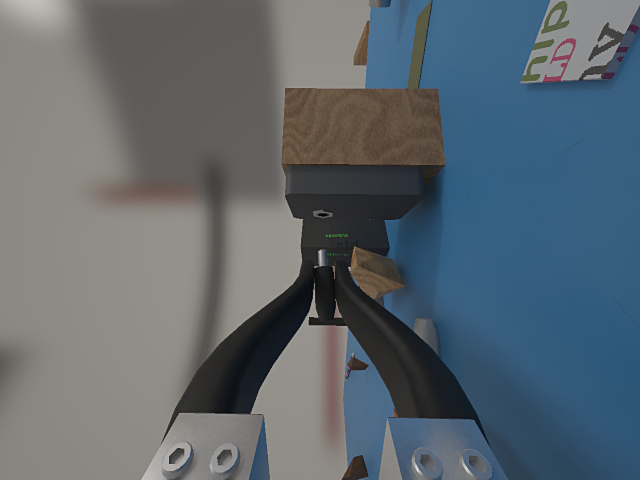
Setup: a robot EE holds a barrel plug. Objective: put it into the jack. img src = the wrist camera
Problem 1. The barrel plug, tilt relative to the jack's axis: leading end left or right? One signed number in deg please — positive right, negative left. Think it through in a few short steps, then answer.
Leading end at (322, 250)
30 mm back along its center line: (325, 301)
If it were straight, that would be at (322, 302)
The difference has a component of 3.4 px right
At about 1.77 px/mm, that's 3.4 / 1.77 = 1.9 mm
Its rear end leans asin(1.9 / 30) = 4° that way, so its leading end points left
=> -4
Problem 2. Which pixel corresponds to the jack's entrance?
(323, 214)
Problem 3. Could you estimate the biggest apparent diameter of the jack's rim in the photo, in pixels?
10
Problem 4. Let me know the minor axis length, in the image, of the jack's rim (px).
3
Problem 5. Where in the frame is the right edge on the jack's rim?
(328, 214)
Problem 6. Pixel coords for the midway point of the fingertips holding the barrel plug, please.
(324, 272)
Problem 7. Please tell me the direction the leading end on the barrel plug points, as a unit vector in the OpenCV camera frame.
[-0.05, -0.94, 0.33]
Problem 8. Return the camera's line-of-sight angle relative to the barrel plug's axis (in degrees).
73
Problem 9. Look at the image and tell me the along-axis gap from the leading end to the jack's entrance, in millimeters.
21.2
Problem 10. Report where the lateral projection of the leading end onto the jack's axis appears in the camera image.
(322, 249)
